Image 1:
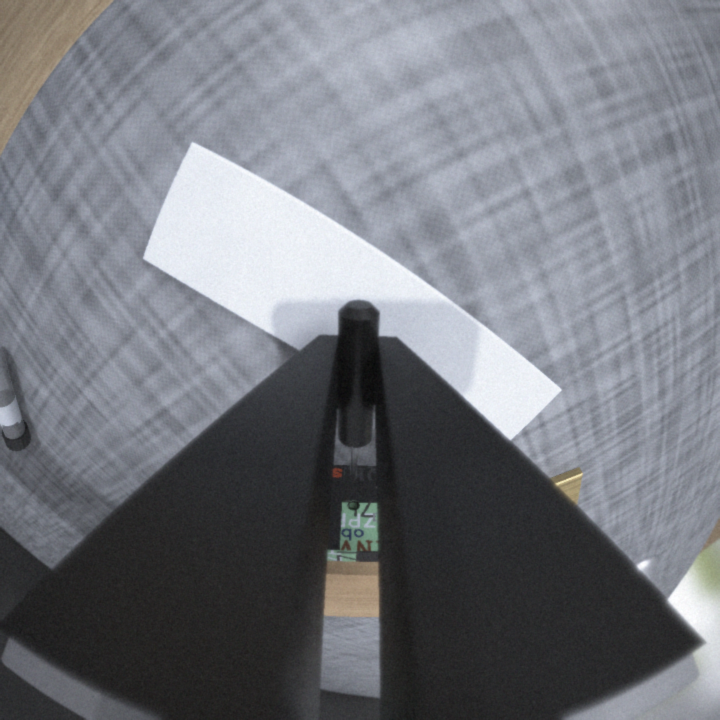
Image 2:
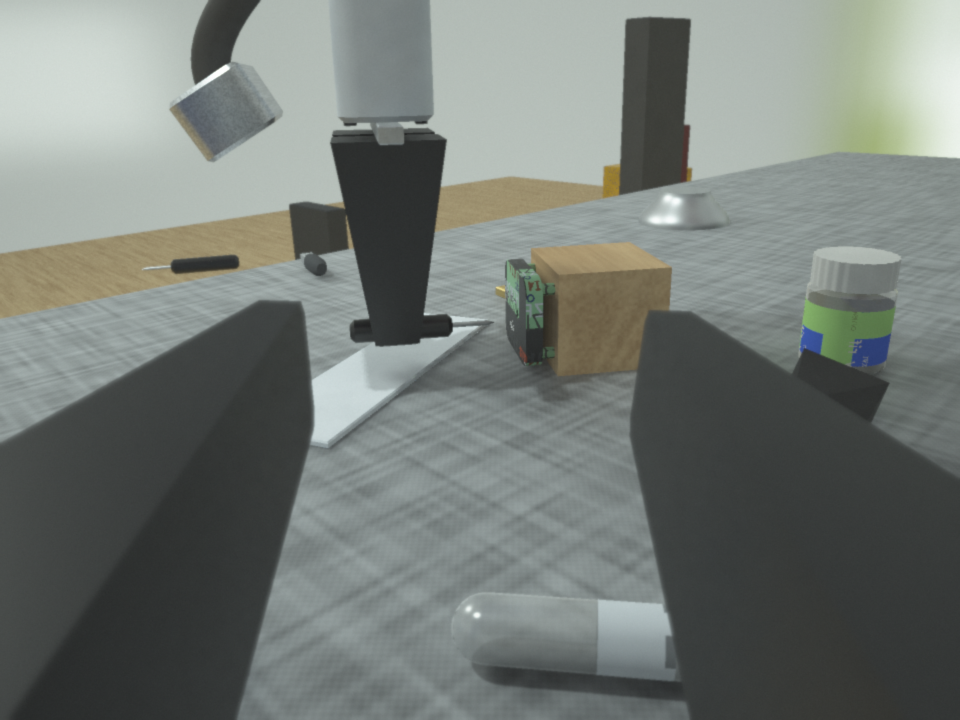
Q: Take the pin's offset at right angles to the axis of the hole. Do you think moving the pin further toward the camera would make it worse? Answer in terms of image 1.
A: No
